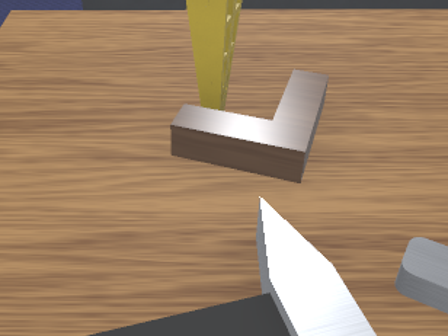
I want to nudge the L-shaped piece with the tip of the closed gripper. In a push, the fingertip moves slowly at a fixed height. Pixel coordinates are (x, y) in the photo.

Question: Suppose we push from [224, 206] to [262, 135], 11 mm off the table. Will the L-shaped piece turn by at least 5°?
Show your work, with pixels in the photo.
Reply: In the photo, it goes mostly up.
The center of mass is at [268, 127].
The push's line passes through the center of mass.
Pushing up, through the center of mass, slides it with almost no turn.
Answer: No
